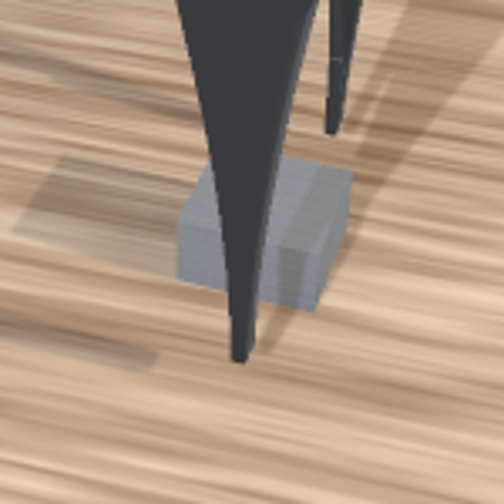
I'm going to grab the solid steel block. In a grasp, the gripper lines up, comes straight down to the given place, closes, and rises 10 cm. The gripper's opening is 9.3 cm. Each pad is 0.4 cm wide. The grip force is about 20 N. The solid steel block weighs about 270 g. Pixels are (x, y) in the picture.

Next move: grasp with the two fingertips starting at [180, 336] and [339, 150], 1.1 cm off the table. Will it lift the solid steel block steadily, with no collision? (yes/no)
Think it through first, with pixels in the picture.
Way in: clear.
The fingers overlap it by 1.1 cm from their tips.
Width at the pads: 3.9 cm
Once gripped, the pads press on it about 10° from head-on.
Weight: about 270 g
Center of mass: [265, 225], 0.3 cm horizontally from the middle of where it's gripped
The pads can hold that.
Answer: yes
